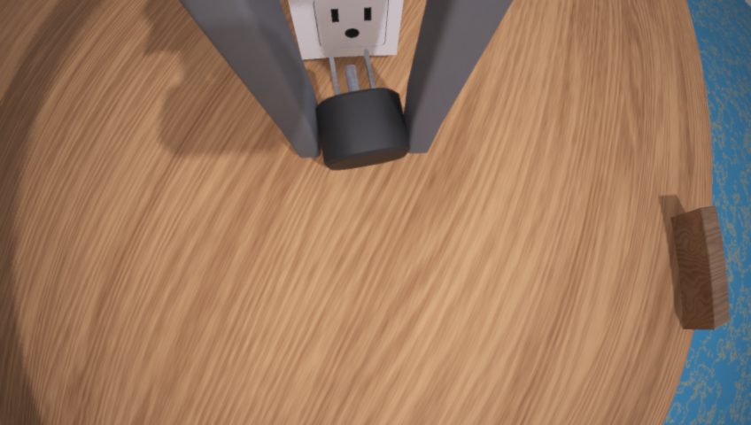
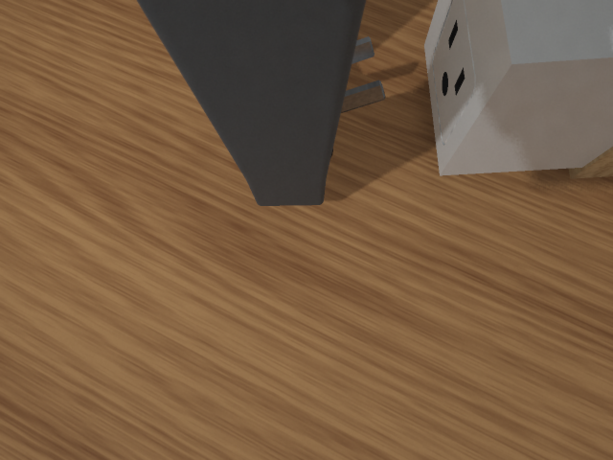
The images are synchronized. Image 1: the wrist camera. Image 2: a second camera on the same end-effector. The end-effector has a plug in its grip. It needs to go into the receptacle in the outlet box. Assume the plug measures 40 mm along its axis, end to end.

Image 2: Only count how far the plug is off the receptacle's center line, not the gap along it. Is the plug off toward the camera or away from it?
away
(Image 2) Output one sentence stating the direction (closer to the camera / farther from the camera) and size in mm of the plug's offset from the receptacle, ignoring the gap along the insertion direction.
The plug is 4 mm farther from the camera.
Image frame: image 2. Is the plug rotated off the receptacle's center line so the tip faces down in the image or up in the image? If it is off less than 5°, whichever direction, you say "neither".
up
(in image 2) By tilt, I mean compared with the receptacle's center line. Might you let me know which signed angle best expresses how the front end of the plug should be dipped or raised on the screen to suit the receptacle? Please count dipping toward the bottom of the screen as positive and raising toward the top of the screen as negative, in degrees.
+13.8°
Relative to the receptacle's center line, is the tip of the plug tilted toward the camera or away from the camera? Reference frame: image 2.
toward
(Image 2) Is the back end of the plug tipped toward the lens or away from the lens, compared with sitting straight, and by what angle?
Away from the lens, 7.9°
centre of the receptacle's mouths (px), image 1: [351, 23]
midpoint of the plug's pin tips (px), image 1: [349, 60]
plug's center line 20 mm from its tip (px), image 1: [358, 108]
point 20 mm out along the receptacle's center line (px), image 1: [353, 61]
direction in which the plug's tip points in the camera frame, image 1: [-0.18, -0.98, -0.02]
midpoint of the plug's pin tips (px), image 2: [380, 78]
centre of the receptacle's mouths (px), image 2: [450, 70]
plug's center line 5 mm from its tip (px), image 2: [362, 84]
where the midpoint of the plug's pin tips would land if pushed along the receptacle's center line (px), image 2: [446, 74]
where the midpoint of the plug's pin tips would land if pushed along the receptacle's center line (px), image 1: [348, 29]
